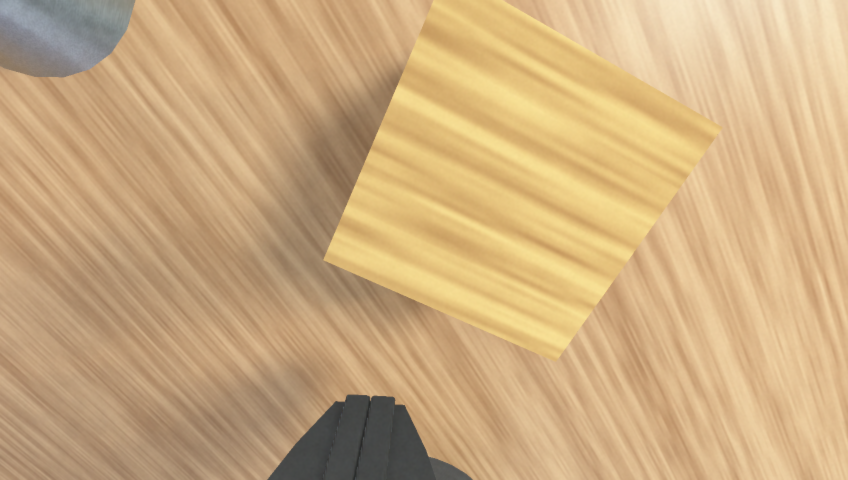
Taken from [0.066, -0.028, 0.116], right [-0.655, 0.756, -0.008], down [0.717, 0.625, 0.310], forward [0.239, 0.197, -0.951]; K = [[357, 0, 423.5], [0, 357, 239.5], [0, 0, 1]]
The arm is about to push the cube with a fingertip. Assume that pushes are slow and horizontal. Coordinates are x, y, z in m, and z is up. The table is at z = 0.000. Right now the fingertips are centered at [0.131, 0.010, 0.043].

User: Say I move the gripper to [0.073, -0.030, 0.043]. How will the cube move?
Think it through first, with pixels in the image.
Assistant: The push goes from [370, 423] to [393, 141].
In the image, it goes mostly up.
The center of mass is at [487, 177]. Projected to the push's height, it's at [500, 189].
The push's line passes left of the center of mass.
Pushing up, left of the center of mass, turns it clockwise.
Answer: It slides, and turns clockwise by about 40° (seen from above).

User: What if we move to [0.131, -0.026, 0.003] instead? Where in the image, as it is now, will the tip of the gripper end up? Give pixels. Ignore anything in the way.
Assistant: [307, 276]

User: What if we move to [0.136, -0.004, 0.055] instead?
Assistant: [301, 443]

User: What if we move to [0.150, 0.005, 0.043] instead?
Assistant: [313, 456]
